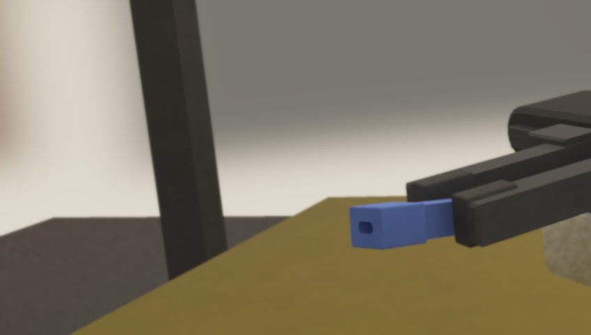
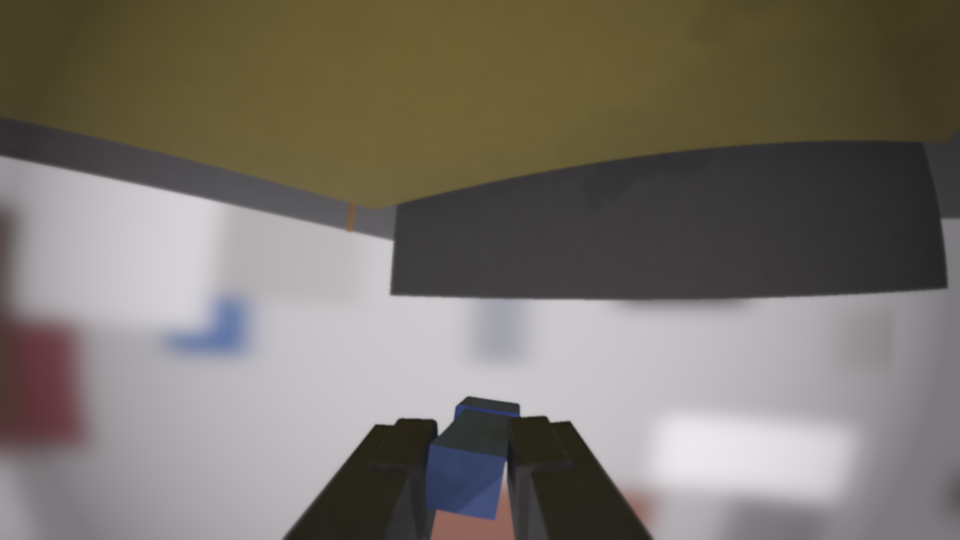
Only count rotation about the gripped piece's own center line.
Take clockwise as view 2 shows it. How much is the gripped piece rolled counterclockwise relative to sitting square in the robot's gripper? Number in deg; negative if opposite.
-10
